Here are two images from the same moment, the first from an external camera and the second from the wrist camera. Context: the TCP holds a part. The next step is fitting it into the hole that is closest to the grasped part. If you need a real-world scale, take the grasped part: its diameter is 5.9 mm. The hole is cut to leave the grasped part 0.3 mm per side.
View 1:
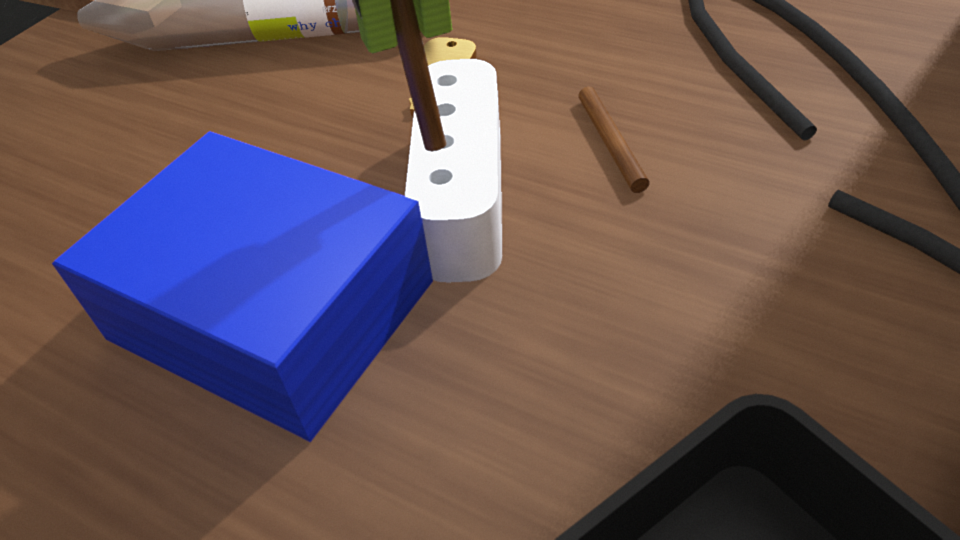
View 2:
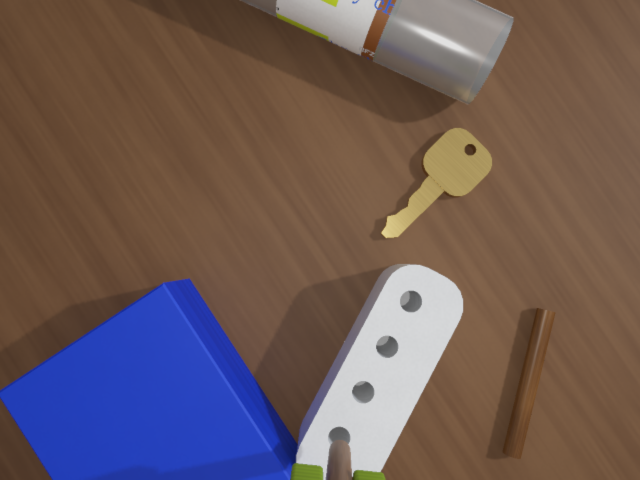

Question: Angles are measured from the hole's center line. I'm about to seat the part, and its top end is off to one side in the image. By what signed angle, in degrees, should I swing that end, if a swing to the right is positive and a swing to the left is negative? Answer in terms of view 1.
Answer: 5°
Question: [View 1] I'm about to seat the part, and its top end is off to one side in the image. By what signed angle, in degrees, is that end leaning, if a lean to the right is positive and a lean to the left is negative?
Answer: -5°
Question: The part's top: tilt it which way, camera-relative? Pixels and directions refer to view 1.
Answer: Toward the camera.
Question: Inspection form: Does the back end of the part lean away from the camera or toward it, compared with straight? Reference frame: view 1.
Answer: The back end leans 6° away from the camera.
